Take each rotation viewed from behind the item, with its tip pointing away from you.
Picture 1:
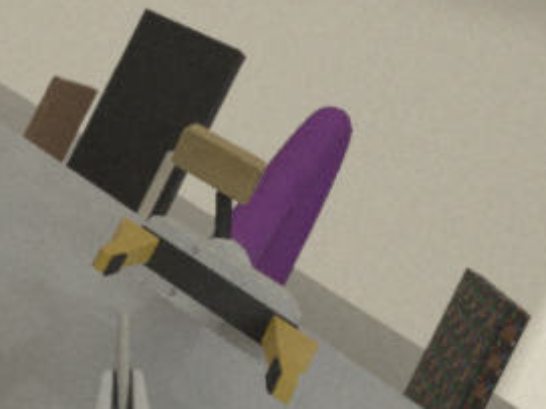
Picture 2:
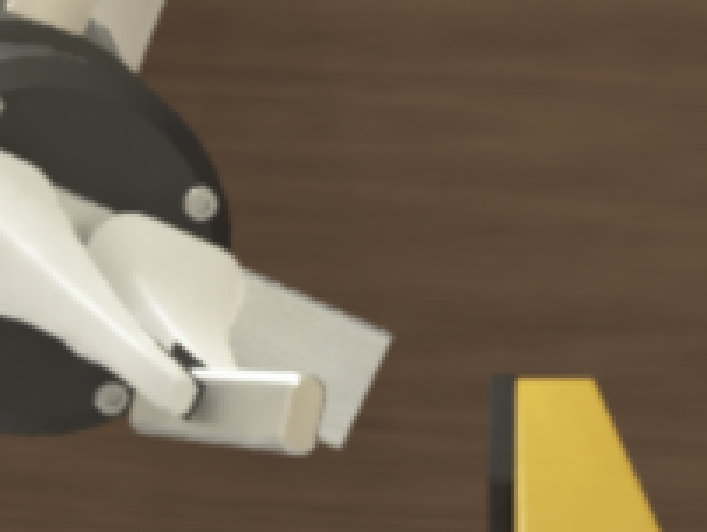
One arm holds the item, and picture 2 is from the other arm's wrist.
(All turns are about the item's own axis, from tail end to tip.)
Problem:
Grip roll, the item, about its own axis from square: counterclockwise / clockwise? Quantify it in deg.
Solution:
clockwise, 9 degrees
